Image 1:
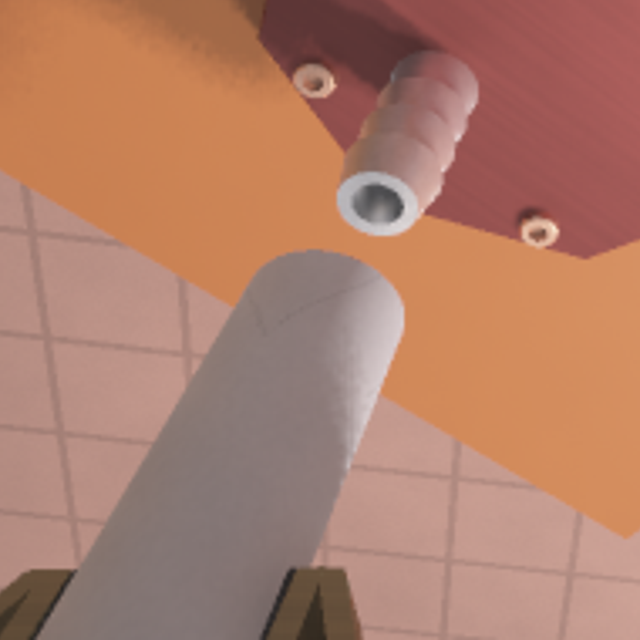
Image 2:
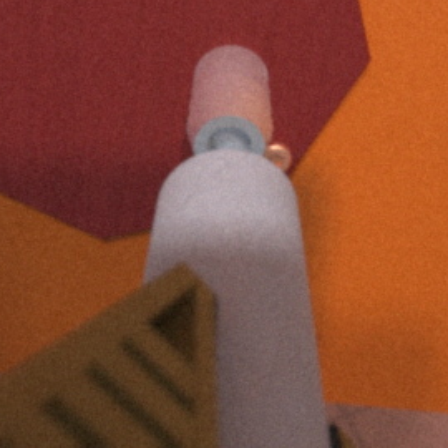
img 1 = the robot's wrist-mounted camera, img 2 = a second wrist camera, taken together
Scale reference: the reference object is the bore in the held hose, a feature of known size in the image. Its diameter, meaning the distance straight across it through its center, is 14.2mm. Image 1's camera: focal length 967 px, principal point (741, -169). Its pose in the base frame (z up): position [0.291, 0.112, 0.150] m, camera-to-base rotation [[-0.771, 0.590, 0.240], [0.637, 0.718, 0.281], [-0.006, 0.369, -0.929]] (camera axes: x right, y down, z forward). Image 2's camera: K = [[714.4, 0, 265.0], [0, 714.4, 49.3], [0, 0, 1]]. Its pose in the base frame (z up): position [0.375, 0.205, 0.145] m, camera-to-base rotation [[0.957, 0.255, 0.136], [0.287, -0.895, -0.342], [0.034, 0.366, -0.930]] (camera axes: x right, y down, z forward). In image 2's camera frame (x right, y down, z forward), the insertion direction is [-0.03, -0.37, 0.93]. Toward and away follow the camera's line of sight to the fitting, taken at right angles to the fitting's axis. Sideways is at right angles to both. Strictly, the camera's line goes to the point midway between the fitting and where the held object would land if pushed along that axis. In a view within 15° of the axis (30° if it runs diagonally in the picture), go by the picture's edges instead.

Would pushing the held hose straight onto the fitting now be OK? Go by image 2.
Yes. It's lined up and straight, so slide it straight on.
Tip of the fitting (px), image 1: (377, 204)
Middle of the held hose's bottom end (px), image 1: (326, 308)
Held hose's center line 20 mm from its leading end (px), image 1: (243, 478)
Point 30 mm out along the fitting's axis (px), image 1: (274, 415)
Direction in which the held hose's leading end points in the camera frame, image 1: [0.01, -0.37, 0.93]
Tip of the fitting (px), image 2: (229, 147)
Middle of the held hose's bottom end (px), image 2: (227, 209)
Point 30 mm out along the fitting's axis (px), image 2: (225, 277)
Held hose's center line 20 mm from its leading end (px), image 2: (224, 319)
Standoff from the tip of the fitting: 16.6 mm
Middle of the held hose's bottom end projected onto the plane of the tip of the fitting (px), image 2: (229, 147)
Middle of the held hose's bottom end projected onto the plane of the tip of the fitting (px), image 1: (377, 204)
